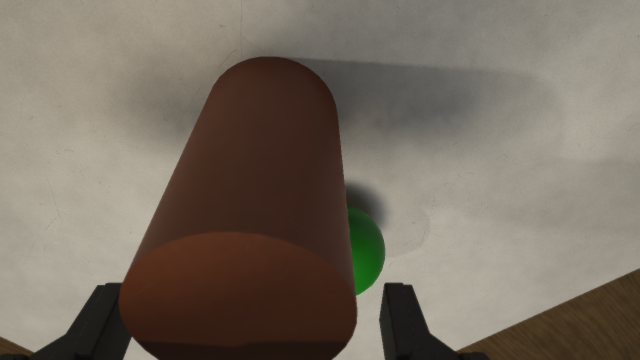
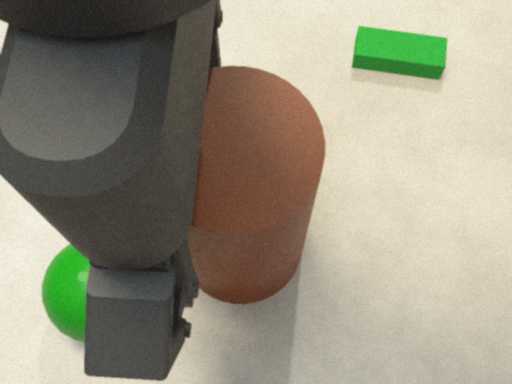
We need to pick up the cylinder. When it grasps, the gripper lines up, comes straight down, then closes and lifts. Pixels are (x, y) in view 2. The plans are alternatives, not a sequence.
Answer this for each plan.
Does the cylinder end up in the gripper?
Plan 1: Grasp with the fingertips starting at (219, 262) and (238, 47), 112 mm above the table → Yes.
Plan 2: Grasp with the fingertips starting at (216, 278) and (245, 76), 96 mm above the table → Yes.
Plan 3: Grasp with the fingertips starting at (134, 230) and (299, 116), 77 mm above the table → Yes.
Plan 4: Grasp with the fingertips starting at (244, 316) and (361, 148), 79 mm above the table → No.
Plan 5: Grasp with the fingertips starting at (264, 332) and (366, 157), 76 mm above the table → No.
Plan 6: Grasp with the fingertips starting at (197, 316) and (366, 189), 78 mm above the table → No.
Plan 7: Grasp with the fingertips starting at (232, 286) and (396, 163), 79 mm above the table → No.
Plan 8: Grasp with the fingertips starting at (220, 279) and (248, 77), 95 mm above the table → Yes.
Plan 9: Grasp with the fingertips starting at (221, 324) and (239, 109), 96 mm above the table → No.
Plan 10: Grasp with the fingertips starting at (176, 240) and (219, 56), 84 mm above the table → No.
